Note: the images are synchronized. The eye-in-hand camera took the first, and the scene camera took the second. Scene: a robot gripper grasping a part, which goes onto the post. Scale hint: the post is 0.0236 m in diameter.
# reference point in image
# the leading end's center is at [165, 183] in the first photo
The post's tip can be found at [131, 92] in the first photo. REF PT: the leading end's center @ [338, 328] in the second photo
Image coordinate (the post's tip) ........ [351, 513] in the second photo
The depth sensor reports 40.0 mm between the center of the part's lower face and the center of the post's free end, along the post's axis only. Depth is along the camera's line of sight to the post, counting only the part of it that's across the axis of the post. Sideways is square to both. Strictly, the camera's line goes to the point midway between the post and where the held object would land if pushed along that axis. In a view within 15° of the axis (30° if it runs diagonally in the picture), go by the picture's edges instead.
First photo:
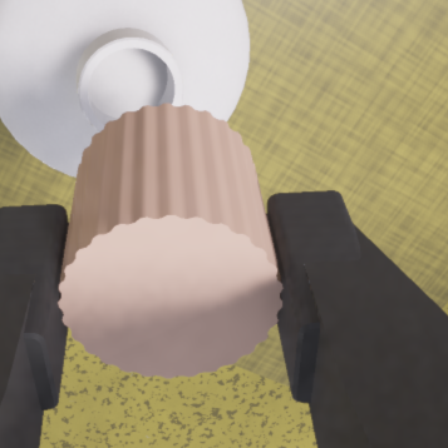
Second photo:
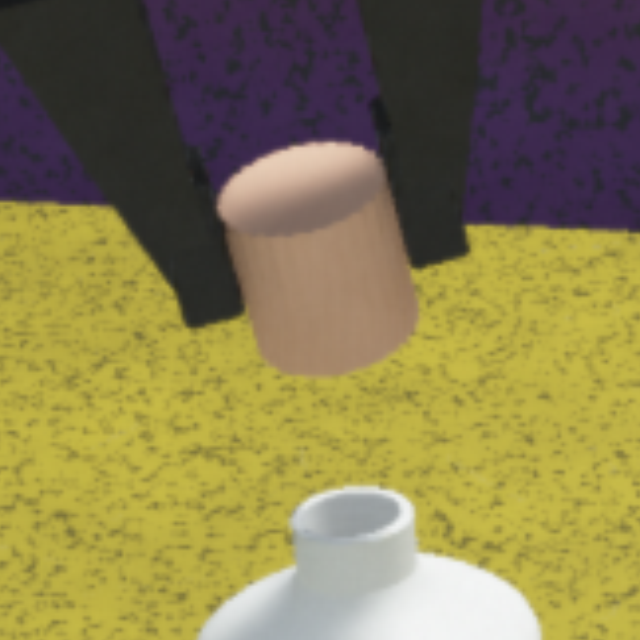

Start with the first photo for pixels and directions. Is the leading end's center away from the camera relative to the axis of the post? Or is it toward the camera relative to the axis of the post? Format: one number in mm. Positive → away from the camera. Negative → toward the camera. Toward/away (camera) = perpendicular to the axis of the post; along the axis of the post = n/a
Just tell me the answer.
5
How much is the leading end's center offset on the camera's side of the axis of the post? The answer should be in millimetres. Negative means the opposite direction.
-5
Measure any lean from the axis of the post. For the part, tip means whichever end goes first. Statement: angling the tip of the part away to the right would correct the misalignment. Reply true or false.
false
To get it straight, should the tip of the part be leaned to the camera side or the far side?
Lean it 7° to the far side.
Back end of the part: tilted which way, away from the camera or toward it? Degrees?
Away from the camera, 7°
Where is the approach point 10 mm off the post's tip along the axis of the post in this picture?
[137, 105]
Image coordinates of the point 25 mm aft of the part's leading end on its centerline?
[169, 281]
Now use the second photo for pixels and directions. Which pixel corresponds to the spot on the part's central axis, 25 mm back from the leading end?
[307, 211]
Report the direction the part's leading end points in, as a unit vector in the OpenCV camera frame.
[0.19, 0.73, 0.66]
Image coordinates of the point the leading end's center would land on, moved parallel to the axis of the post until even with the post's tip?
[359, 524]
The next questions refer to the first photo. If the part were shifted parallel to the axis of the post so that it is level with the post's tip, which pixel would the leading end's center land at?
[137, 112]
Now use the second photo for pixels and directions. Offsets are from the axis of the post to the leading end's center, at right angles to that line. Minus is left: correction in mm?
-1 mm
